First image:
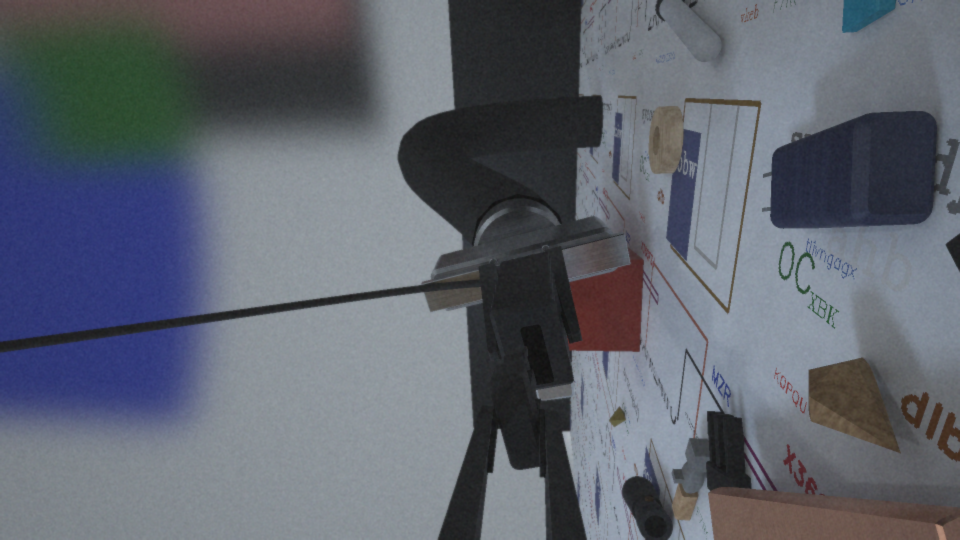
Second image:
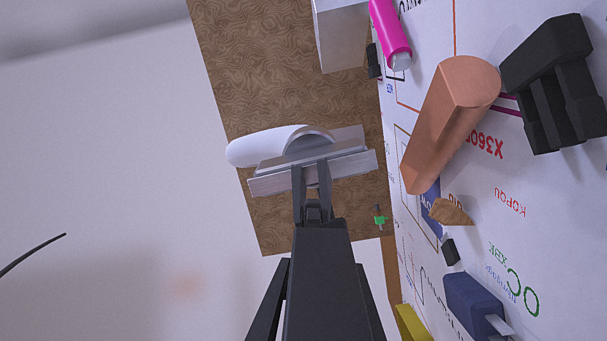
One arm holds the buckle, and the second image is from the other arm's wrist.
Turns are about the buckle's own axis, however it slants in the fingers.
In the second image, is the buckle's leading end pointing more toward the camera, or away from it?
Toward

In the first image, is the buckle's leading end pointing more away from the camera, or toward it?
Away

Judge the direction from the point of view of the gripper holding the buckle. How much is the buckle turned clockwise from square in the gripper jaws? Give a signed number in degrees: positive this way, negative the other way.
-17

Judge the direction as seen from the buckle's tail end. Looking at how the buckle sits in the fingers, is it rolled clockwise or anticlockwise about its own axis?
Anticlockwise
